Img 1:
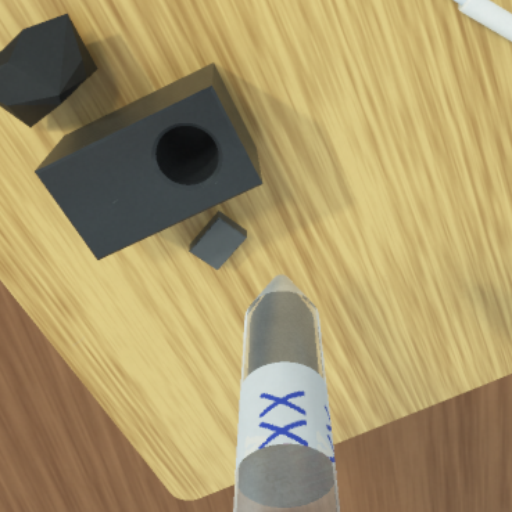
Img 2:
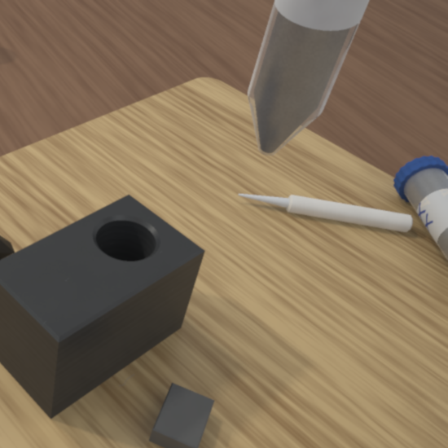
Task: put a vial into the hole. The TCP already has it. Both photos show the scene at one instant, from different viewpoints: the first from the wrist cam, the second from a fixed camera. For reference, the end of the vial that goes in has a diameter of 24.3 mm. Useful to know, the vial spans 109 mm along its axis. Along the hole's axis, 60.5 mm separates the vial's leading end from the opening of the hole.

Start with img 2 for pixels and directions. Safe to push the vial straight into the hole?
Not yet. Swing the vial's tail end 7.0° farther from the camera, pivoting on its leading end. Shift the vial 43 mm left and 4 mm farther from the camera. Then slide it straight in.
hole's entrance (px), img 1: (187, 157)
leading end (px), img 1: (281, 281)
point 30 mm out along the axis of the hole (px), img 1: (183, 182)
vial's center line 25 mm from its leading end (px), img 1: (282, 327)
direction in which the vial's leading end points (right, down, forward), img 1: [-0.03, -0.53, 0.85]
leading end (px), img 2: (267, 149)
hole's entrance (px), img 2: (126, 237)
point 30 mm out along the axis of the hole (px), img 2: (136, 182)
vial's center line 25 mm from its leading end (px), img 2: (288, 90)
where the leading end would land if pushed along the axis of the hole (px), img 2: (225, 270)
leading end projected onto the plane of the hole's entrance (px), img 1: (269, 213)
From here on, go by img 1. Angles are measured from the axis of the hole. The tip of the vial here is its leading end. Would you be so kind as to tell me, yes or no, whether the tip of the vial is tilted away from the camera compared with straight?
No
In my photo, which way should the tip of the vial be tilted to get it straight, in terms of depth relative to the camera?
Away from the camera
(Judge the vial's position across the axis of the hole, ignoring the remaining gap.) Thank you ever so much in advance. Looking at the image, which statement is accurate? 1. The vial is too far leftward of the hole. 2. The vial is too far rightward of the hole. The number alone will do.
2
